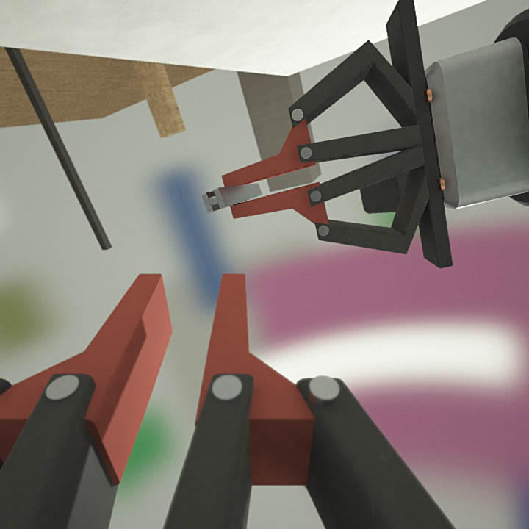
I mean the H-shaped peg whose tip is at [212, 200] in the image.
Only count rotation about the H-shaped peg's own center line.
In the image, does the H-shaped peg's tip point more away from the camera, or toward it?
Toward

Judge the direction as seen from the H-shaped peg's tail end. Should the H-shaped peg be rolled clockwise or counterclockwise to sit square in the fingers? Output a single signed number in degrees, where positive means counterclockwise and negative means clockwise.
5
